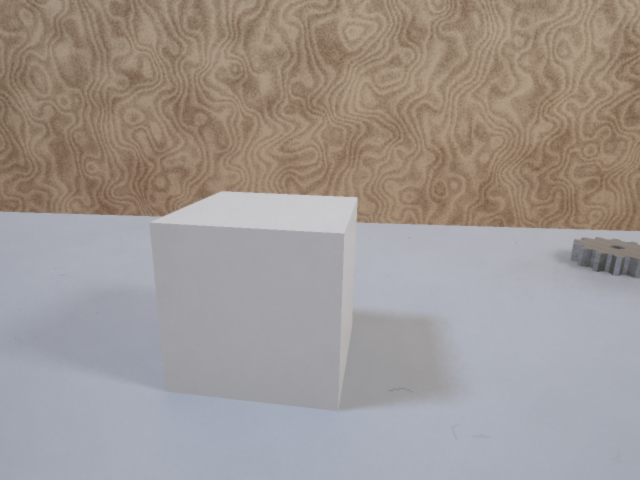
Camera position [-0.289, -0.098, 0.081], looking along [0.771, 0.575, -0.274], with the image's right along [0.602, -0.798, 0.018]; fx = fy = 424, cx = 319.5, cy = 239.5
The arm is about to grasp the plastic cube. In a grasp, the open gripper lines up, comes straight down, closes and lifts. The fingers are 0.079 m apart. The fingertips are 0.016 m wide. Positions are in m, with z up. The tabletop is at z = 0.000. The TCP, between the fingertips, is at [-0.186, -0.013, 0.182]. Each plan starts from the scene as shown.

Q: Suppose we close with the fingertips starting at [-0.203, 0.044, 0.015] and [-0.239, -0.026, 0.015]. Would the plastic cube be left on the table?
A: Yes.

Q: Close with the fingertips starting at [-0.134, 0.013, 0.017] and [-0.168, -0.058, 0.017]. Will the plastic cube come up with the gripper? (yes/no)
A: no
